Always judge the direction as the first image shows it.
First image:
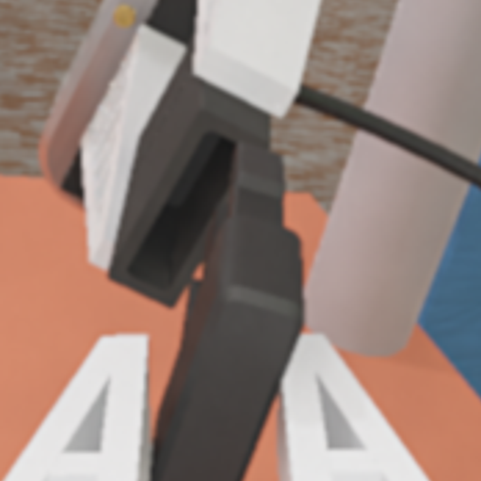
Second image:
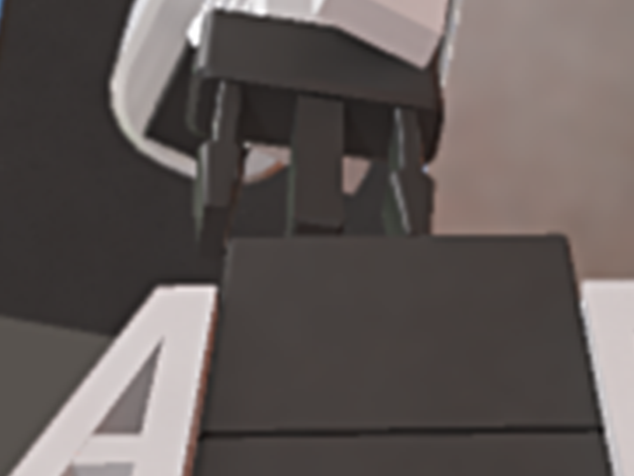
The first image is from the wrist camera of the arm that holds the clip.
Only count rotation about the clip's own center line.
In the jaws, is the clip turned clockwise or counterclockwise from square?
Clockwise
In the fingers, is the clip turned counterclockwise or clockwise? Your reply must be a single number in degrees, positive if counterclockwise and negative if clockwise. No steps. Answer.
-18
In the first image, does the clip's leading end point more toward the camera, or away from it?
Away
